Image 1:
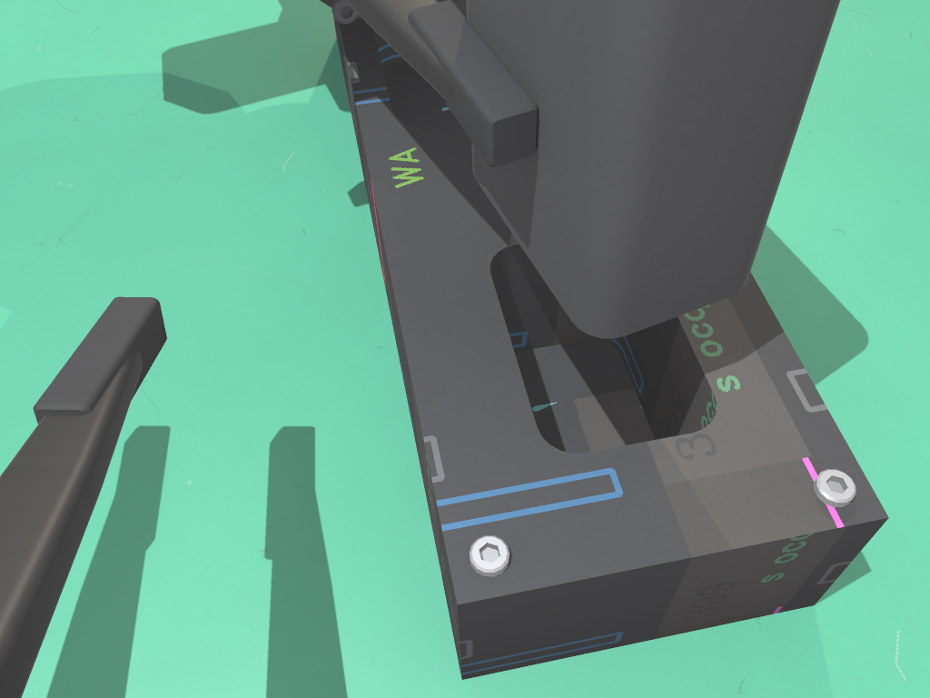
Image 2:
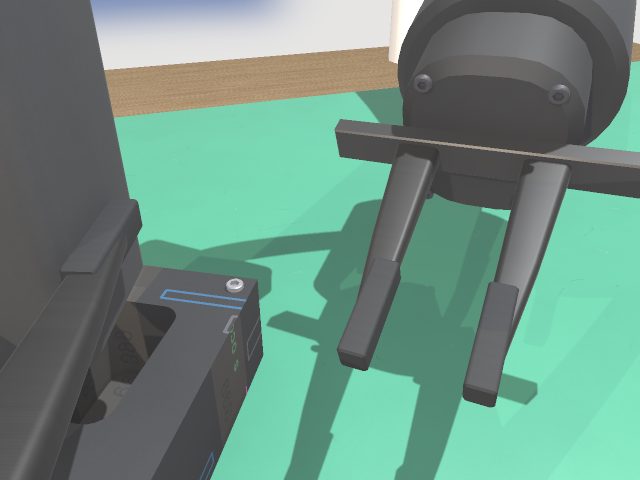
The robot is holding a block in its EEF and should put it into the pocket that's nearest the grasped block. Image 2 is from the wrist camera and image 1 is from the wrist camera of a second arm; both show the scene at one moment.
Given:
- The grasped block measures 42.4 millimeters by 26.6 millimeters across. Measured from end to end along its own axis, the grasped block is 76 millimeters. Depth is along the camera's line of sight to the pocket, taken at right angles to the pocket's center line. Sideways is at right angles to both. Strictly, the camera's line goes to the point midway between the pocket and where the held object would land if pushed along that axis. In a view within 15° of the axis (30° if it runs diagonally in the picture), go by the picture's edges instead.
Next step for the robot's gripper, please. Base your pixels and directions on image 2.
Twist the block 12° clockwise, as seen from its rear end. Shift the block 3.8 mm to the right and 3.8 mm further from the camera. Then push it straight in.
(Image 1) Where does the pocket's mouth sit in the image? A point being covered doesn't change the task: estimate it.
[595, 330]
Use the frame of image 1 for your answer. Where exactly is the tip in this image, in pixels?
[600, 221]
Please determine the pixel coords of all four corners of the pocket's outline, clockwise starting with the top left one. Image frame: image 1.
[483, 249], [634, 225], [728, 426], [547, 459]
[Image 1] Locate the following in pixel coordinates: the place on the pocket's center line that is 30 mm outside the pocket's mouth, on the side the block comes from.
[620, 188]
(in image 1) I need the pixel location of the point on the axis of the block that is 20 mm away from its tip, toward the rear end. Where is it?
[614, 106]
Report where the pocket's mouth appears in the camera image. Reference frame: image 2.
[98, 353]
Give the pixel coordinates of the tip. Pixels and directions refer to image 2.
[67, 309]
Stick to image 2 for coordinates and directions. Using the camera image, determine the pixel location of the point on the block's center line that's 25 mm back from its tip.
[39, 218]
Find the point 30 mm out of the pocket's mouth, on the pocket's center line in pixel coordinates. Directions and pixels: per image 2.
[70, 258]
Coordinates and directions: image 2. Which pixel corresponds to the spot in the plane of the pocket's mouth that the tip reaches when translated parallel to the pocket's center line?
[86, 367]
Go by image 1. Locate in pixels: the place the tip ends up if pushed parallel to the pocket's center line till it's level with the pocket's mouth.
[588, 305]
